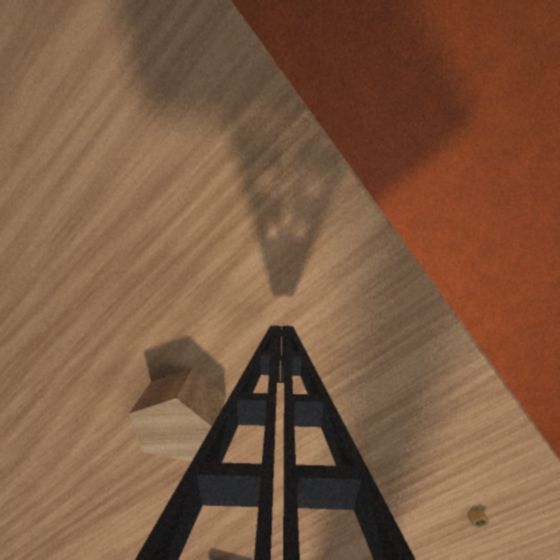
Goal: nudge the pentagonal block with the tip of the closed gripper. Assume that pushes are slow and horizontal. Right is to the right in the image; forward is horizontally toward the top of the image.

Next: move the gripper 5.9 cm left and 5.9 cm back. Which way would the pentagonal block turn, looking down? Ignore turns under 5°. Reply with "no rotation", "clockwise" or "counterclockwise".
no rotation
